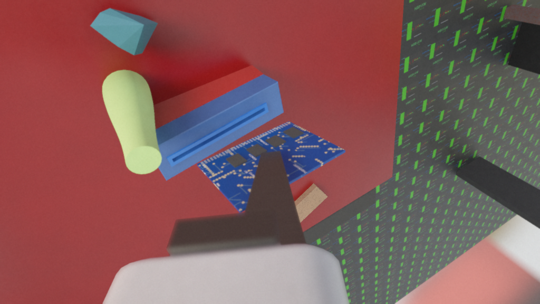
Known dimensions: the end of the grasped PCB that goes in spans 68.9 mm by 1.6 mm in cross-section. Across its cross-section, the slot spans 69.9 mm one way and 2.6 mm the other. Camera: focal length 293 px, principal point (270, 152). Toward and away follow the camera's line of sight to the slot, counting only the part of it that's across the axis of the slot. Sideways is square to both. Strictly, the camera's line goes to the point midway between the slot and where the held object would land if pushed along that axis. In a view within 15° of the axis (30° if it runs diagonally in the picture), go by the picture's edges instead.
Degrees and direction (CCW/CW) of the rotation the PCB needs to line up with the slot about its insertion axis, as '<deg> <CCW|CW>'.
7 CCW

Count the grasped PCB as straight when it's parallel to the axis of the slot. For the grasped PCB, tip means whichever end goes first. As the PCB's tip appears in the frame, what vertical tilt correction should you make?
Tip tilted up

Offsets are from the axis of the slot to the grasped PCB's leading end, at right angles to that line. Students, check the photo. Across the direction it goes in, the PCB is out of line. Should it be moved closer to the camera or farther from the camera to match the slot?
Closer

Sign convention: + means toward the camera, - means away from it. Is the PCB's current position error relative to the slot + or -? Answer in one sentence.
The error is -.

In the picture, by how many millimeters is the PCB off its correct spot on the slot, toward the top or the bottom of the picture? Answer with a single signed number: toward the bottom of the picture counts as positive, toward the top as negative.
-6.3 mm

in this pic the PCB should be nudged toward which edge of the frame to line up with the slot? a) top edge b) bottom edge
b

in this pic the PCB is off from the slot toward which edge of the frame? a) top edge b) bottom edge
a

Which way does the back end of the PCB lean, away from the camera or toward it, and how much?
Toward the camera, 4 degrees.

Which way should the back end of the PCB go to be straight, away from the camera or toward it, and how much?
Away from the camera, 4 degrees.

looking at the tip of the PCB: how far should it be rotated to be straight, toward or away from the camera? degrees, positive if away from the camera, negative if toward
-4°
